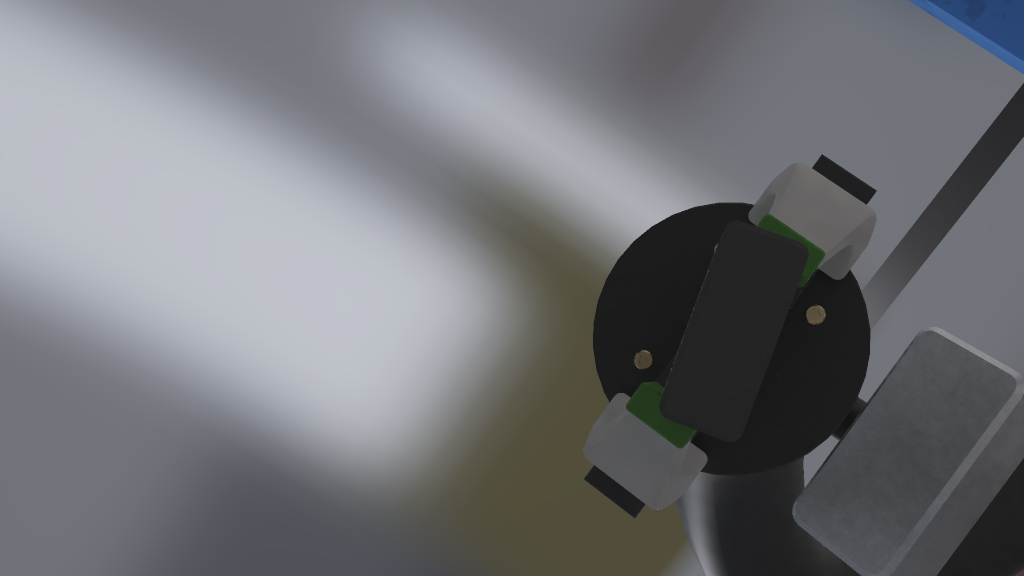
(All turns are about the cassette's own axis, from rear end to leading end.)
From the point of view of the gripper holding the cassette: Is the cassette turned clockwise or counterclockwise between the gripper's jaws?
Clockwise
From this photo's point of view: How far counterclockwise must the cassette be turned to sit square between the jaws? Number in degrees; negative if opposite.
-15.6
